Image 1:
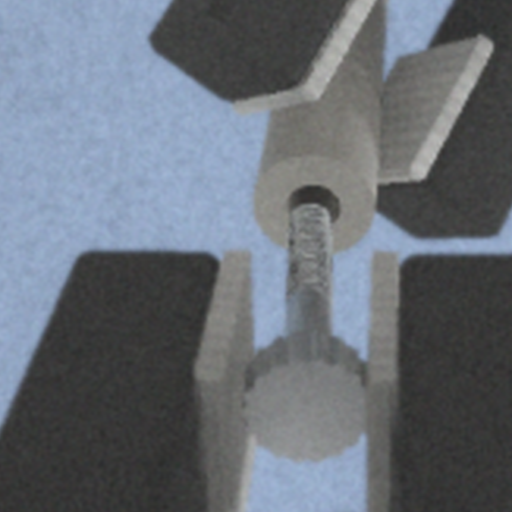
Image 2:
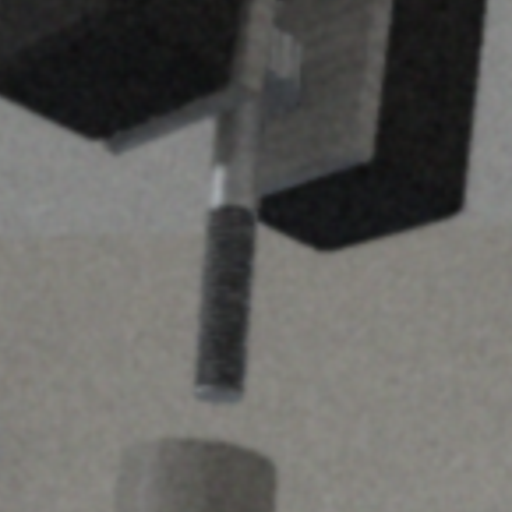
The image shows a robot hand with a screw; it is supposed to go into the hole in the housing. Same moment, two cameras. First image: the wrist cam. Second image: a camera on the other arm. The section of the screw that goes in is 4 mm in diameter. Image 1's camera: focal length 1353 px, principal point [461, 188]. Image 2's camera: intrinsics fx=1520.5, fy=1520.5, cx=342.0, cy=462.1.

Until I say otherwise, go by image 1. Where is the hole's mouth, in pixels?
[313, 207]

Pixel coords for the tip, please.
[310, 221]

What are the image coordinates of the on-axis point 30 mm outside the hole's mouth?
[284, 429]

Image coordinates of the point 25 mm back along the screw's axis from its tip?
[308, 387]

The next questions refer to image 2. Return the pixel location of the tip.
[218, 397]

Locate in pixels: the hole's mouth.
[198, 467]

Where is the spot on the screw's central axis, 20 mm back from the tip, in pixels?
[237, 146]

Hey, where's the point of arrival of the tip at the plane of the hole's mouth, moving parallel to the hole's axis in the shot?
[213, 461]

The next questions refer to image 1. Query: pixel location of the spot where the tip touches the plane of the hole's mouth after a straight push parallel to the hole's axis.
[314, 190]

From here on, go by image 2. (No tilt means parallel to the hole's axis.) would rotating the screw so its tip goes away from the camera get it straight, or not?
no

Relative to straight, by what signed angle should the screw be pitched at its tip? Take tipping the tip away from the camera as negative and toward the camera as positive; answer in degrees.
+6°

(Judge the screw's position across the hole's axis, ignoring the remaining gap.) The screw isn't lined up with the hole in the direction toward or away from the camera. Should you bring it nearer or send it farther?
Farther

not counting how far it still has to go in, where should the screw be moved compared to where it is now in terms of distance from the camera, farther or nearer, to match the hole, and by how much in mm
farther, 1.6 mm
